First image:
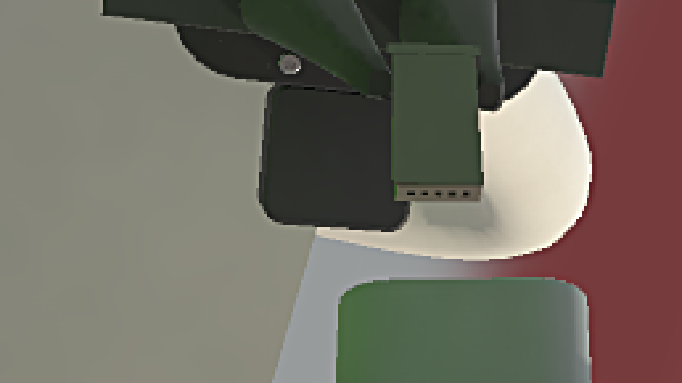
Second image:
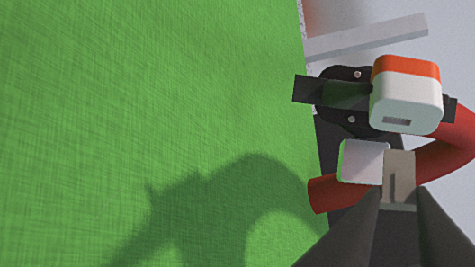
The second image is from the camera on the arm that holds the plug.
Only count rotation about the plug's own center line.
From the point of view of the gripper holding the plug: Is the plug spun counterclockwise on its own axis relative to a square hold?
no

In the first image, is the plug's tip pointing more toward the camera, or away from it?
toward
